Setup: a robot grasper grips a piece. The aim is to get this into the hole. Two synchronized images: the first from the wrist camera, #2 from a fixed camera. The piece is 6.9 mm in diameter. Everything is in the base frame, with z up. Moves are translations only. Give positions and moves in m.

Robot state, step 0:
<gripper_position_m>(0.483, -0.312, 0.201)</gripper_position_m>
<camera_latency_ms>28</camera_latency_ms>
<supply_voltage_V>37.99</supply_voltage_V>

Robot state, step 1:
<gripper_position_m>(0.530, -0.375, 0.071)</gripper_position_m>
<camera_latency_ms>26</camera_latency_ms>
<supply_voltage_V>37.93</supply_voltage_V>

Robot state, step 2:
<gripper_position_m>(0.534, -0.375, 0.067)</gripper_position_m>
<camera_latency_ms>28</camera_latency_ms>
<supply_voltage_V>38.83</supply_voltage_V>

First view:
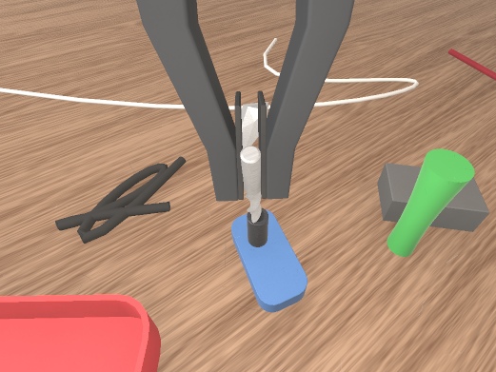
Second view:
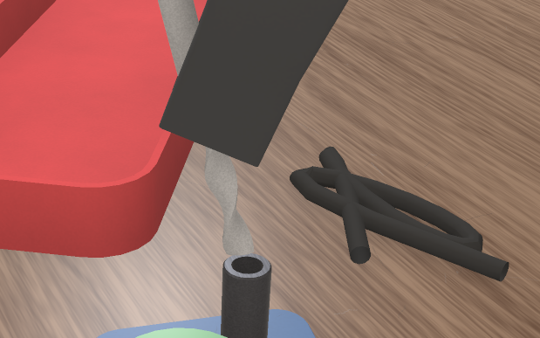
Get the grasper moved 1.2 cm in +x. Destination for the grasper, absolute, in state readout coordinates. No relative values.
(0.546, -0.375, 0.067)
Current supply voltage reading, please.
38.83 V
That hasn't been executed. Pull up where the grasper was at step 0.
(0.483, -0.312, 0.201)
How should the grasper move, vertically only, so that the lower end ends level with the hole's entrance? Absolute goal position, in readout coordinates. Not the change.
(0.534, -0.375, 0.065)
